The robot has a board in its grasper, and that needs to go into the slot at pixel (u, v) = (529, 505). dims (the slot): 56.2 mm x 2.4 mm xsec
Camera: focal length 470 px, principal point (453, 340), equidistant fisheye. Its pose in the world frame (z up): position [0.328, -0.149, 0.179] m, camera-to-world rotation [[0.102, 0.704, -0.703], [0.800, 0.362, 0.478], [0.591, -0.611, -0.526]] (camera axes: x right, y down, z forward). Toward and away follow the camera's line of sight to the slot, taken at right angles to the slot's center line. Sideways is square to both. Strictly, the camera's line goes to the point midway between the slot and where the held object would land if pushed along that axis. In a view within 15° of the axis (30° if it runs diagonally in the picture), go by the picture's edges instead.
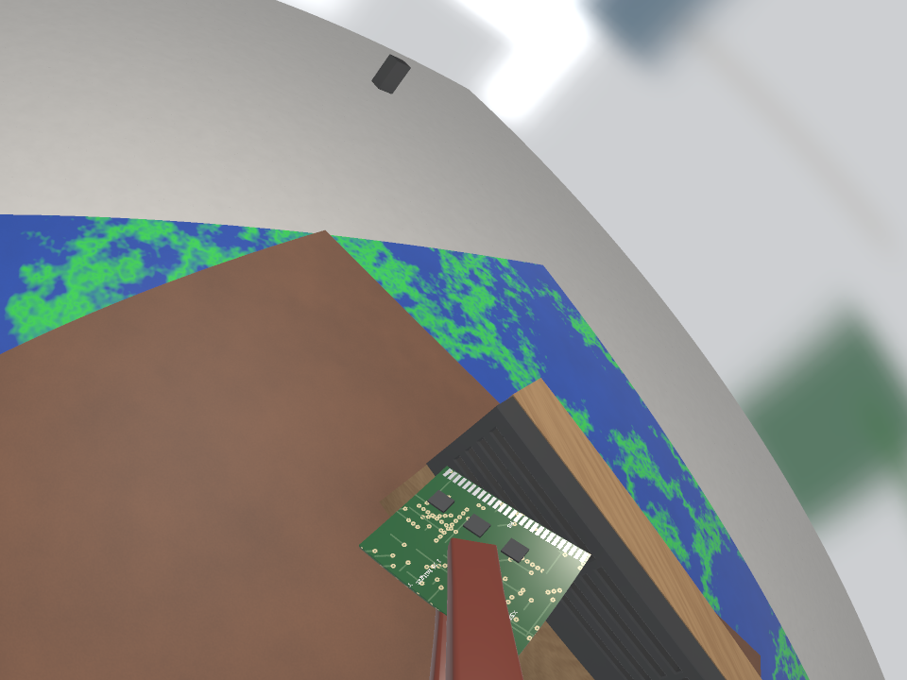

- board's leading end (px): (515, 510)
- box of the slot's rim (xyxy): [478, 439, 578, 567]
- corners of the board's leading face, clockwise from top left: (448, 466), (589, 553), (587, 555), (448, 469)
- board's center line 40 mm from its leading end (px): (432, 601)
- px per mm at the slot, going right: 2.9
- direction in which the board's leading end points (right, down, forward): [0.63, -0.45, 0.64]
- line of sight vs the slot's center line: 38.3 deg
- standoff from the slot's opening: 13 mm
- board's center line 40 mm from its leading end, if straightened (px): (442, 579)
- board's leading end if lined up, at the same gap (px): (511, 523)
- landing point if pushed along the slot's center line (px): (533, 492)
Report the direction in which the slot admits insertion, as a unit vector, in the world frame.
[-0.63, 0.77, 0.00]
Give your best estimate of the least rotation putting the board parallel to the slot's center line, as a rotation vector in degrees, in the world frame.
[-14, -11, -8]
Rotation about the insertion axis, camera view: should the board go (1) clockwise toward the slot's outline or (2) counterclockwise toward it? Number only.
1
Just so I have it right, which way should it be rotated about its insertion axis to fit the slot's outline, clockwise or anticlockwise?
Clockwise
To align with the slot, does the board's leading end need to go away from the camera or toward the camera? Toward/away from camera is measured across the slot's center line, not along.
away
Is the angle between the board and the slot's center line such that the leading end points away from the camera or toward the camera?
toward
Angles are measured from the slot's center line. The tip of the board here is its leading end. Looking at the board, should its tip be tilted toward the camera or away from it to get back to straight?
away
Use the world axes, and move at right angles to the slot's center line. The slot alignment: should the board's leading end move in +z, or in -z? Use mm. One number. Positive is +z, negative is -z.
-4
